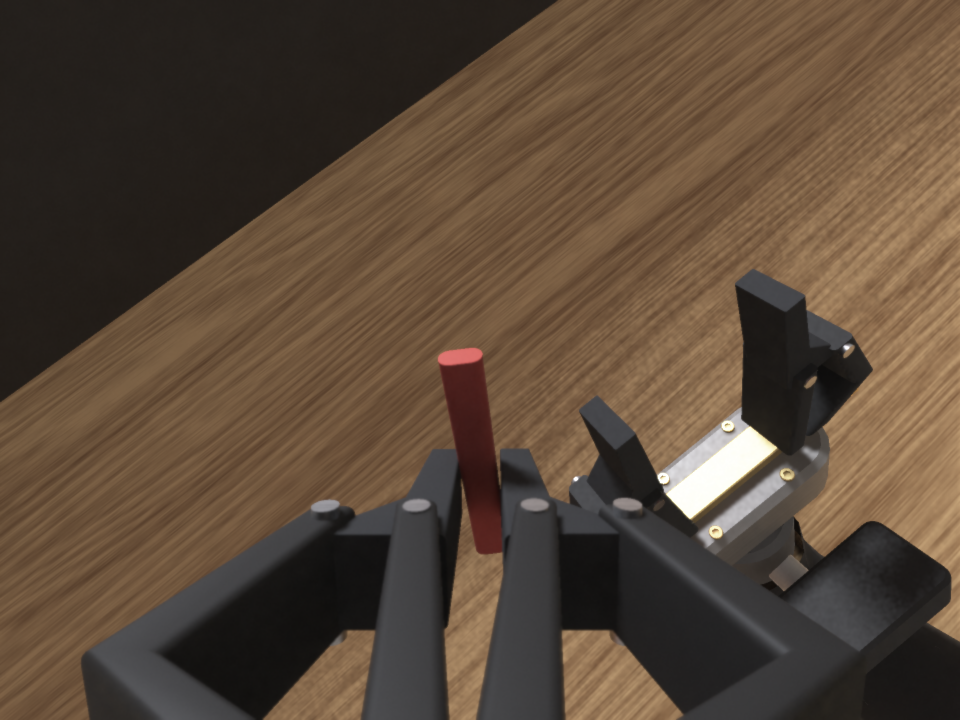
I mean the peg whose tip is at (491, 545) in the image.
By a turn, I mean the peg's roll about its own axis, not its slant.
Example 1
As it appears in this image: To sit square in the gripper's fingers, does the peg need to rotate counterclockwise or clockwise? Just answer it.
Clockwise
